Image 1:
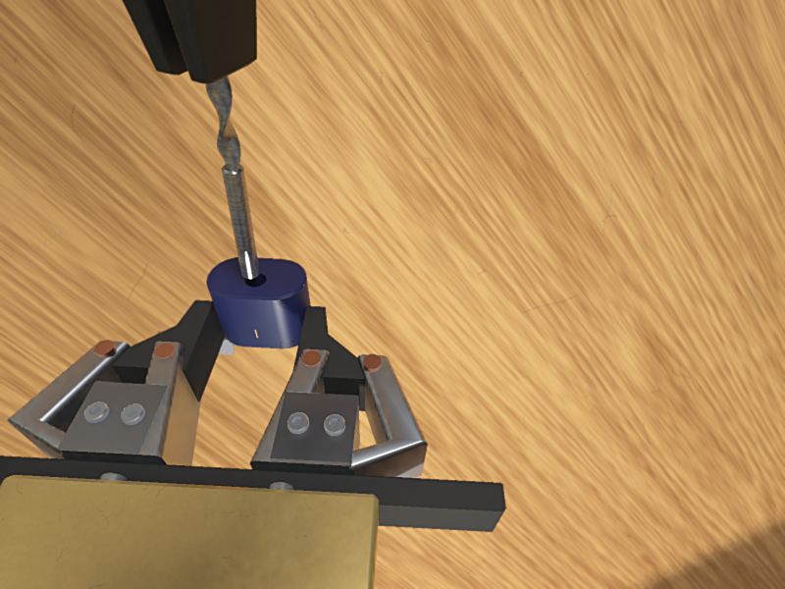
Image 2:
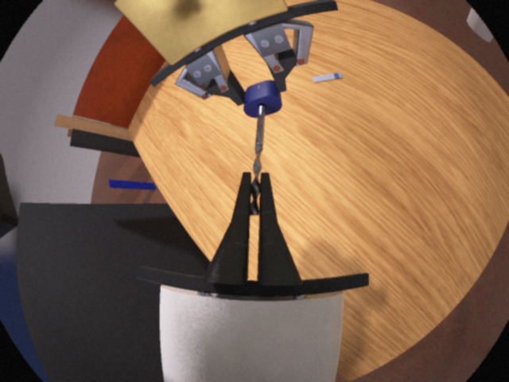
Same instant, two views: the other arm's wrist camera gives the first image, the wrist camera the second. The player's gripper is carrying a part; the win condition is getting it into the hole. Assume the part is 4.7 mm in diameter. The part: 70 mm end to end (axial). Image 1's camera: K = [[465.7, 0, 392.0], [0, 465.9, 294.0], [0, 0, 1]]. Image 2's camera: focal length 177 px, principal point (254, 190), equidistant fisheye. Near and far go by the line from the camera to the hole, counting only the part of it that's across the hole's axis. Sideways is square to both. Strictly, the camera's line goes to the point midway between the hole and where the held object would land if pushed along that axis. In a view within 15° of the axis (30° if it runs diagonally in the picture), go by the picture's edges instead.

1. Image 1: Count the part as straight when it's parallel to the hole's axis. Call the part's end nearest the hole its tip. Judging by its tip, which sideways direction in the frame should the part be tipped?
Right
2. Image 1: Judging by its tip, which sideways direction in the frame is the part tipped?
Left
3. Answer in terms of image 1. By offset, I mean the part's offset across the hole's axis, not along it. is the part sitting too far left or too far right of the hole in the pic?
too far left
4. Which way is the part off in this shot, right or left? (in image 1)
It's off to the left.
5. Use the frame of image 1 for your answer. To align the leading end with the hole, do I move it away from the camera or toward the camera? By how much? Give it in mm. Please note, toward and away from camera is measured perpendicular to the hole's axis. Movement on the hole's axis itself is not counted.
away, 0.8 mm
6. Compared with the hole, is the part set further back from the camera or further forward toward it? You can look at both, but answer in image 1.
Further forward
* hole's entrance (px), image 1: (255, 278)
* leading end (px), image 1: (250, 273)
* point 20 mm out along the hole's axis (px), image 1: (240, 219)
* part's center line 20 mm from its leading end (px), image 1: (240, 211)
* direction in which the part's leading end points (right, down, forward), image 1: [-0.09, 0.70, 0.71]
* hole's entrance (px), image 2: (261, 106)
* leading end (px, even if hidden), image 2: (261, 107)
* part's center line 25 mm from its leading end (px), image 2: (259, 136)
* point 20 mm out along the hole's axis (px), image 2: (261, 127)
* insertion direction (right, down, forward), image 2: [0.03, -0.91, 0.42]
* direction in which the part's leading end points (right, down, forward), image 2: [0.07, -0.92, 0.38]
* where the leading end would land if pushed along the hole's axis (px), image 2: (261, 105)
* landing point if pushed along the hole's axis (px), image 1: (252, 281)
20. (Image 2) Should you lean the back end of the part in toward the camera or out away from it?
toward
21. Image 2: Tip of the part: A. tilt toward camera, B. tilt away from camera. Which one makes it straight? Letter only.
B
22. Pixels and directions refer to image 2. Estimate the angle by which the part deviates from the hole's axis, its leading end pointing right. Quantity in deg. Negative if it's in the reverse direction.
2
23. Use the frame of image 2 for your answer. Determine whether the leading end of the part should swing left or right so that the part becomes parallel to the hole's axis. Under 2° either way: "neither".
left
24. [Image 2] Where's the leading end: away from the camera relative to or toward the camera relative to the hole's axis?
toward
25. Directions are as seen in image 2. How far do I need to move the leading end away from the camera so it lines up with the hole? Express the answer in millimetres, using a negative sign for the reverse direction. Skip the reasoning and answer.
1.2
